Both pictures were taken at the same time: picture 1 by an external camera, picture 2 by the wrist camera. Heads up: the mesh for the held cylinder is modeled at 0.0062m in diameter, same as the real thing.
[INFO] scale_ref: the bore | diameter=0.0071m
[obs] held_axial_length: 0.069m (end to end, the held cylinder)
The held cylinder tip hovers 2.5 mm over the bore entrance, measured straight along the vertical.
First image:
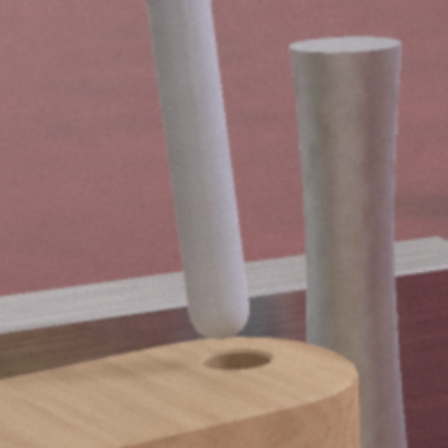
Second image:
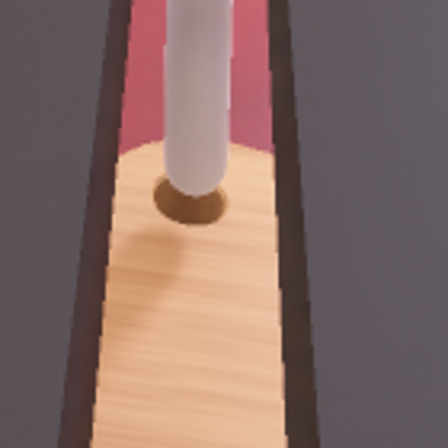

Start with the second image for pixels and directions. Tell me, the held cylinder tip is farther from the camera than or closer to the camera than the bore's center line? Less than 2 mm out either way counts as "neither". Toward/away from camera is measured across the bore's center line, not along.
neither
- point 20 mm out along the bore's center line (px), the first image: (227, 164)

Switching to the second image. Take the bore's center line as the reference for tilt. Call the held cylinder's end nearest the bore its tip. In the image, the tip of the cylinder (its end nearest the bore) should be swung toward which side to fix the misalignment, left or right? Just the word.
left

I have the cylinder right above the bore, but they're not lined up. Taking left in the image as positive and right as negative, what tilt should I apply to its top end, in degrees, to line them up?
-9°
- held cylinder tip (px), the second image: (195, 187)
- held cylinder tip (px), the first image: (222, 338)
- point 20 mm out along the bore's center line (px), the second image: (225, 24)
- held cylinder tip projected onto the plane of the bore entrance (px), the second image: (190, 209)
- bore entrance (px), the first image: (236, 359)
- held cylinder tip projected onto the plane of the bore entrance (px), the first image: (224, 362)
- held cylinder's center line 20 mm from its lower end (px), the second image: (199, 8)
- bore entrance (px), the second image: (189, 197)

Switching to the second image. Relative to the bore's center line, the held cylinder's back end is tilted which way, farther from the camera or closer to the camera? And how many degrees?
closer, 1°
